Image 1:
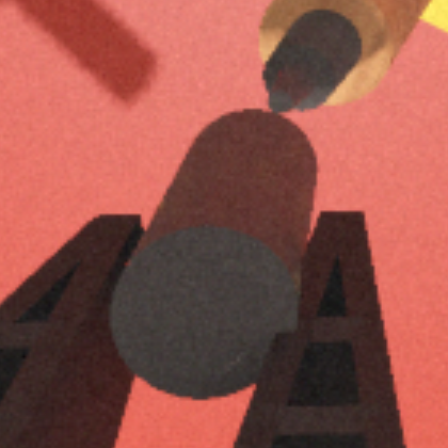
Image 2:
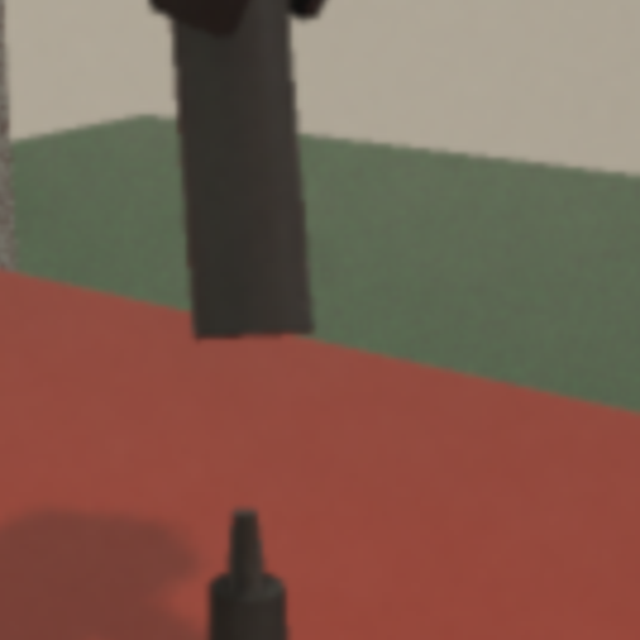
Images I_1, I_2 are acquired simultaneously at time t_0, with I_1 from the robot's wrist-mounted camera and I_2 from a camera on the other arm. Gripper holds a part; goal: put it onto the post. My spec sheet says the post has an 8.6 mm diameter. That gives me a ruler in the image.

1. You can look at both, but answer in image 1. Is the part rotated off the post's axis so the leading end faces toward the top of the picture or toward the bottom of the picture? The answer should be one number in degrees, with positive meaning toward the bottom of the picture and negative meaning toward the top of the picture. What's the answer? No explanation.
+10

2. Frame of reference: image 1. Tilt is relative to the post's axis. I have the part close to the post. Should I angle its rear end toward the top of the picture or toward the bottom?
Bottom

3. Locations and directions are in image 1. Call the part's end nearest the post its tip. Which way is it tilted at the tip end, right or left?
left

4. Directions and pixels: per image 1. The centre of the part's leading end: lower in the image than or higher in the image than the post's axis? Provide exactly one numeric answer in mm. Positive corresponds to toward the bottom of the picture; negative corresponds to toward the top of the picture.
0
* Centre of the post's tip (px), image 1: (279, 102)
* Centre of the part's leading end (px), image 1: (251, 170)
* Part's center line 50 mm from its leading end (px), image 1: (205, 313)
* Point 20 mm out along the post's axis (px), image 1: (223, 175)
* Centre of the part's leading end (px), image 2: (253, 337)
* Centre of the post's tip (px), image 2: (244, 512)
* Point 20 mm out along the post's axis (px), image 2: (239, 319)
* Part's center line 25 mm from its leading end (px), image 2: (234, 88)
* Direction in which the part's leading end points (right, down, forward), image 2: [0.06, 0.99, -0.10]
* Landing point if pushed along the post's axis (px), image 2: (258, 506)
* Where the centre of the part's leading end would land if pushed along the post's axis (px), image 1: (299, 106)

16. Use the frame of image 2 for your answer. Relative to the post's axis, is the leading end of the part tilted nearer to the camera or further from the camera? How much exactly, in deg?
Nearer, 16 degrees
